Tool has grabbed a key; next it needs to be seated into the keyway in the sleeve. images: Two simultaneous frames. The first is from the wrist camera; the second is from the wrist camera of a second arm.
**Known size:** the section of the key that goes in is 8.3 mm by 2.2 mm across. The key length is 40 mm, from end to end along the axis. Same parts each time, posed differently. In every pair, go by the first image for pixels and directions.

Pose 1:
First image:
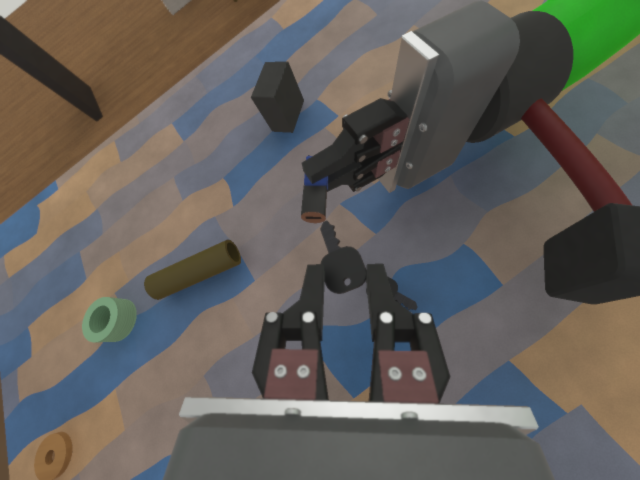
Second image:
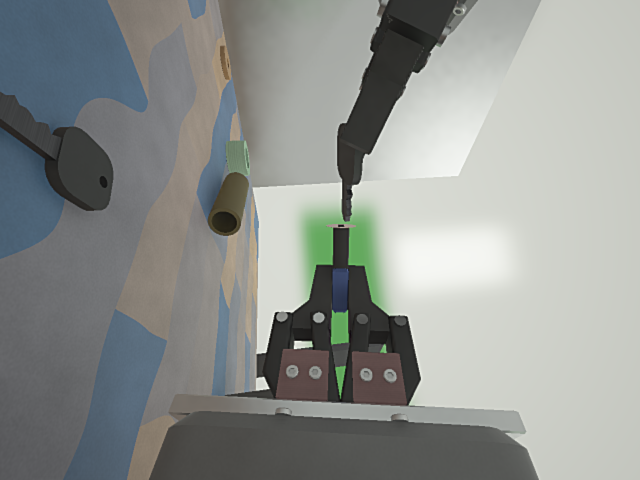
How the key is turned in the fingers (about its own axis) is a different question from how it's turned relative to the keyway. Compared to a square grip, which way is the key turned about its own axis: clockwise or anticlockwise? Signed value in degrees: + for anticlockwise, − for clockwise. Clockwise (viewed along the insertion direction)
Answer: 17.1
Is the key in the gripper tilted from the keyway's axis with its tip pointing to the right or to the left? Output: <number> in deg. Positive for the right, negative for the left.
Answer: -20.7
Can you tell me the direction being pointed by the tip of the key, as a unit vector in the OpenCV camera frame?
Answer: [-0.30, -0.88, 0.38]

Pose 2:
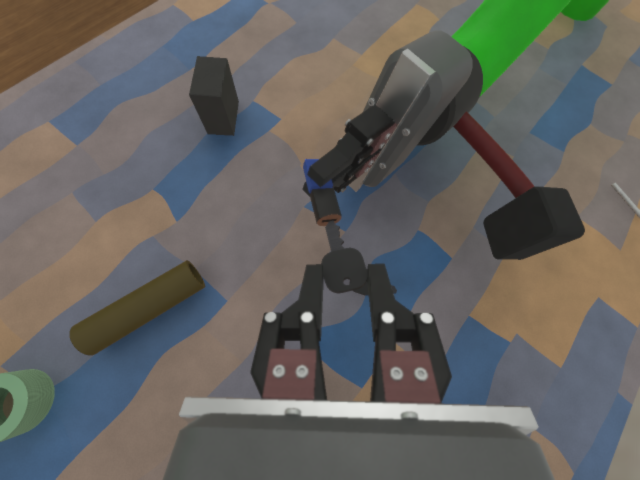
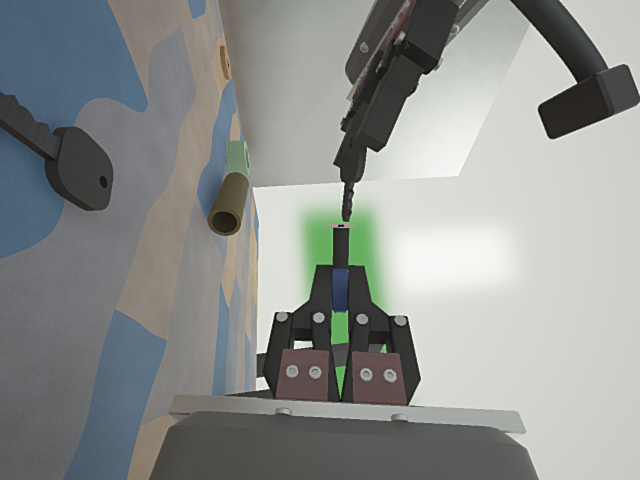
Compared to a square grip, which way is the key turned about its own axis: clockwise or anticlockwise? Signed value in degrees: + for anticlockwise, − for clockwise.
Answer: 2.9
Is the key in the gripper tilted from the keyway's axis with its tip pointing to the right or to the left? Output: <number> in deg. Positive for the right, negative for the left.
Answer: 0.0
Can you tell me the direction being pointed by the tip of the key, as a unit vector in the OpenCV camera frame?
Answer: [-0.21, -0.88, 0.43]

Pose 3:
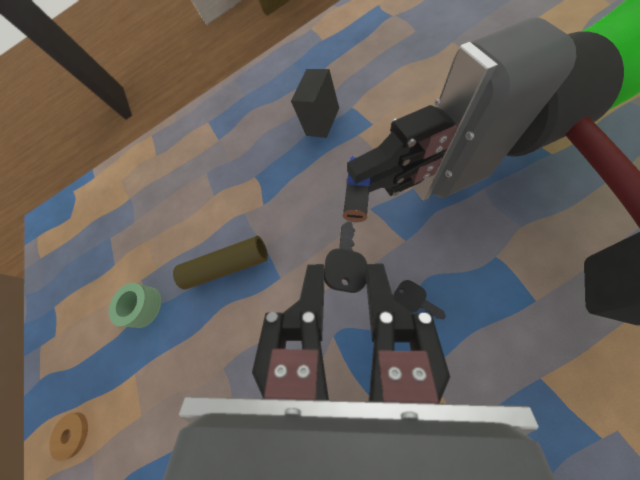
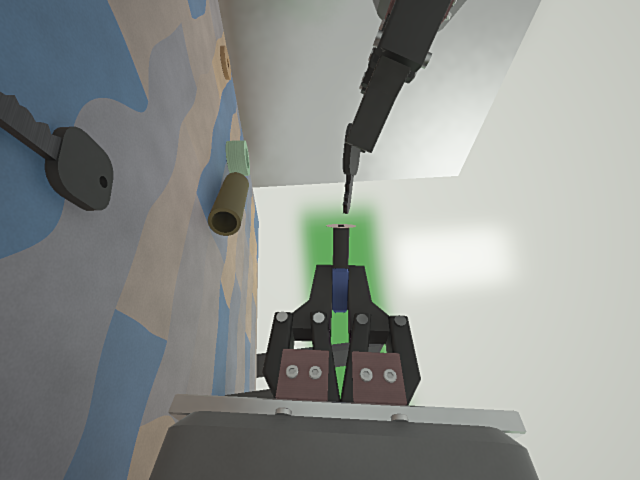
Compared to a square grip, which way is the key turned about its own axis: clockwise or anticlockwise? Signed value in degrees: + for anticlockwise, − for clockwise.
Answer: -15.0
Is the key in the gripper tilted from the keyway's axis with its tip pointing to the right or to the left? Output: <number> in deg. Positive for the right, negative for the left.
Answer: -1.8
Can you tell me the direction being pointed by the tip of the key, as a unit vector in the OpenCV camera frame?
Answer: [0.11, -0.87, 0.48]
